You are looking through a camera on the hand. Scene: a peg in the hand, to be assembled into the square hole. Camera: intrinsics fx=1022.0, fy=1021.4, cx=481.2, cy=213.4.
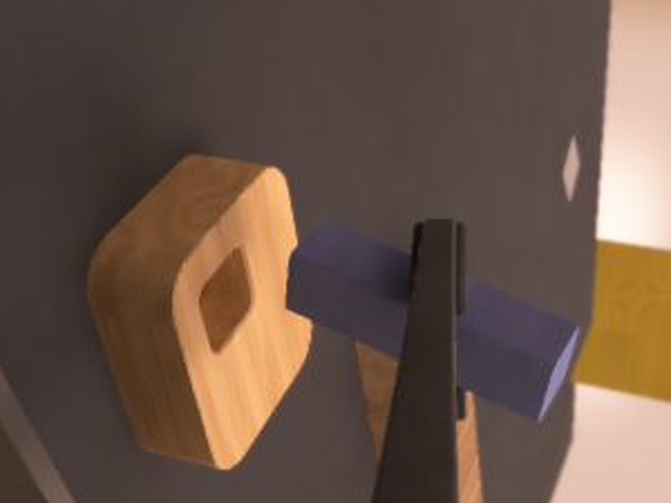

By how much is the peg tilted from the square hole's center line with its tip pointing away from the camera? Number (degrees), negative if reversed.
-3
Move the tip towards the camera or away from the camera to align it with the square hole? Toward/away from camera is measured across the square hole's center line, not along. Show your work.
Tip at (307, 264), square hole at (228, 299)
Gap along the axis ≈ 13.2 mm
Pushed straight in, it lands at (233, 250)
Its miss has a component of 6.1 px towards the camera
Scale that way ≈ 3.01 px/mm
Offset = 6.1 / 3.01 = 2.0 mm
Final answer: away
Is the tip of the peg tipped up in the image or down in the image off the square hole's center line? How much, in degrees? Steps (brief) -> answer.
Tip at (307, 264)
30 mm back along its center line: (477, 337)
If it were straight, that would be at (487, 298)
The difference has a component of 41.0 px down in the image
At about 6.65 px/mm, that's 41.0 / 6.65 = 6.2 mm
Its rear end leans asin(6.2 / 30) = 12° that way, so its tip points up in the image
Final answer: up, 12°
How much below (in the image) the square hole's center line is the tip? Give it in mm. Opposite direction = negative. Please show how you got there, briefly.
Tip at (307, 264), square hole at (228, 299)
Gap along the axis ≈ 13.2 mm
Pushed straight in, it lands at (233, 250)
Its miss has a component of 49.9 px up in the image
Scale that way ≈ 6.18 px/mm
Offset = 49.9 / 6.18 = 8.1 mm
Final answer: -8.1
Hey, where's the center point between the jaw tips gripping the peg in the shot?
(441, 294)
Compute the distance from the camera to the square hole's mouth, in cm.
17.2 cm
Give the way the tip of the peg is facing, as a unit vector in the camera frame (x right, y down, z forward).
[-0.90, -0.36, 0.24]
